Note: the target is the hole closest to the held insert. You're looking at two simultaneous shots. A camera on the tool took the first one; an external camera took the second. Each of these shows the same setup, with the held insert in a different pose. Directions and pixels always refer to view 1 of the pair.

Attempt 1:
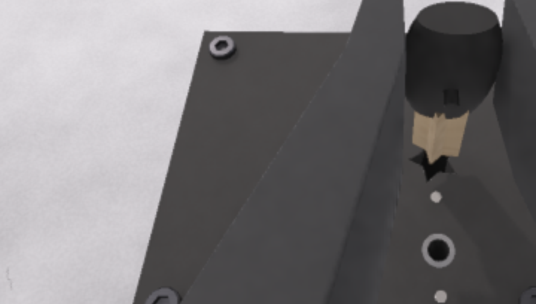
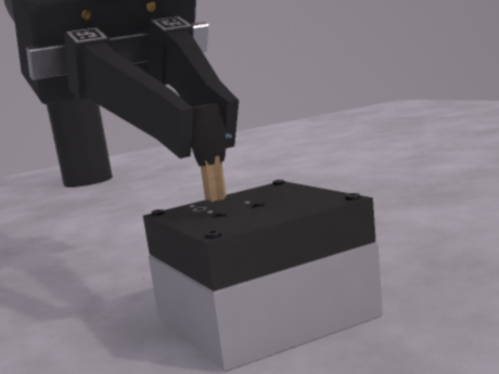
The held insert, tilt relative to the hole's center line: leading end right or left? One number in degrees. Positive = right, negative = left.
0
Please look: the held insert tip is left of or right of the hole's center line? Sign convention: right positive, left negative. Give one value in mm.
0
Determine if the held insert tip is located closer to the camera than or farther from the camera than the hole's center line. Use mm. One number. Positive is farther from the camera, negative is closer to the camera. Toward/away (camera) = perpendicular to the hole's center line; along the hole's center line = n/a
0
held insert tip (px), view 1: (436, 143)

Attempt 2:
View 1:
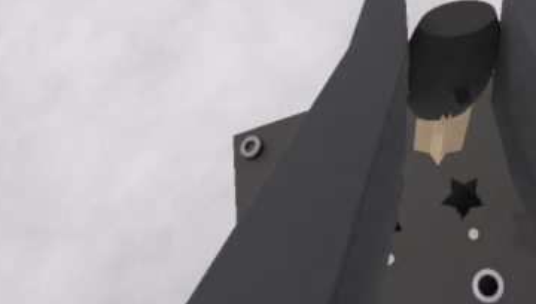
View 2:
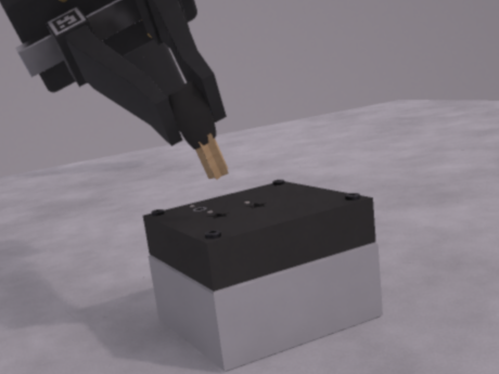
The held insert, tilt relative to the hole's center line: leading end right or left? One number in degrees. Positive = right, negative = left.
-18
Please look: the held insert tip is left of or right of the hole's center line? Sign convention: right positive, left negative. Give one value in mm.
-1
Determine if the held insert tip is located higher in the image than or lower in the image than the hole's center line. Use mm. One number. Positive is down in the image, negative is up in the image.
-6
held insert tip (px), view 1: (437, 143)
